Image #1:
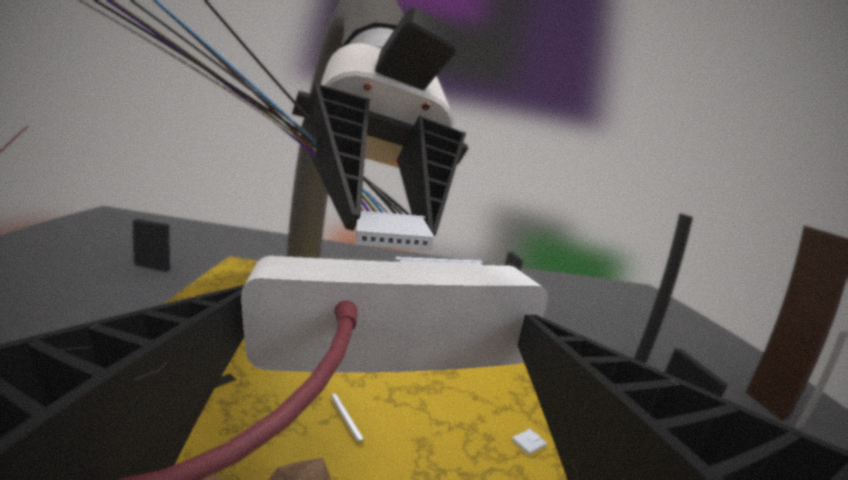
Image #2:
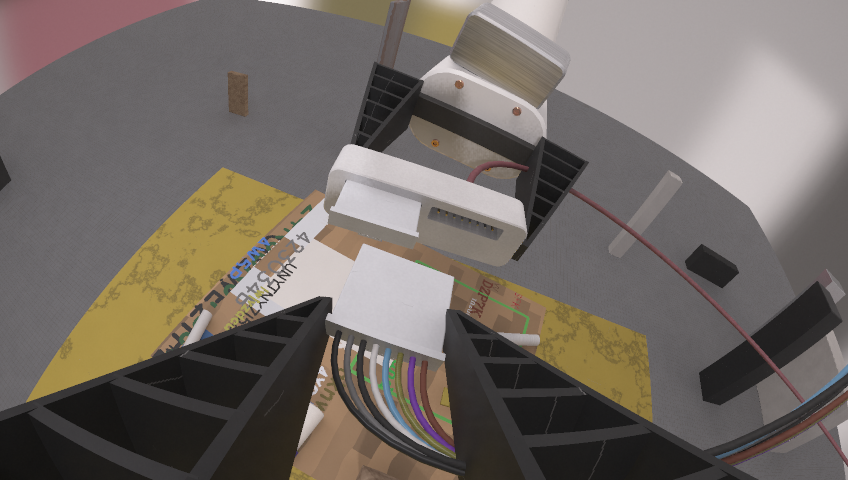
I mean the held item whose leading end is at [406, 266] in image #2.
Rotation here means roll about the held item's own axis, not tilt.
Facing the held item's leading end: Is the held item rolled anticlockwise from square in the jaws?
yes
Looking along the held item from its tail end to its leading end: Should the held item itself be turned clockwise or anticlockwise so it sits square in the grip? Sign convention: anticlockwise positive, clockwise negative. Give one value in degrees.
11
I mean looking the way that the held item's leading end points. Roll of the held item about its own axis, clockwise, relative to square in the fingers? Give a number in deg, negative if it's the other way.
11
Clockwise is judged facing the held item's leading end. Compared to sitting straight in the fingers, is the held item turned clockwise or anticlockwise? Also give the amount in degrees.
11° anticlockwise
